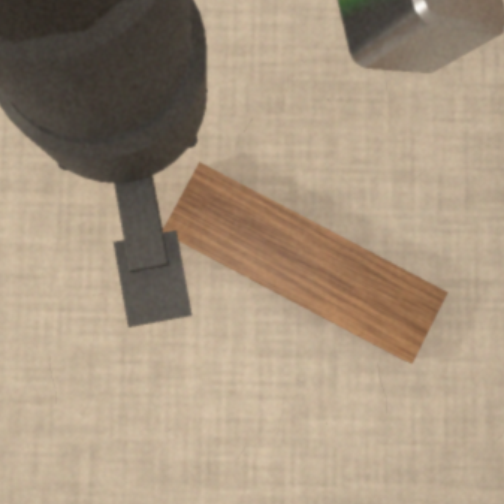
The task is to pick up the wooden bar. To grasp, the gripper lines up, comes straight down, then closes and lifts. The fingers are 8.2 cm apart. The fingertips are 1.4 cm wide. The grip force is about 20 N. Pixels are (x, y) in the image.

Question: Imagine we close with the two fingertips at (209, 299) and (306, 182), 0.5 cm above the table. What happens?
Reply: It's held firmly, and lifts cleanly.
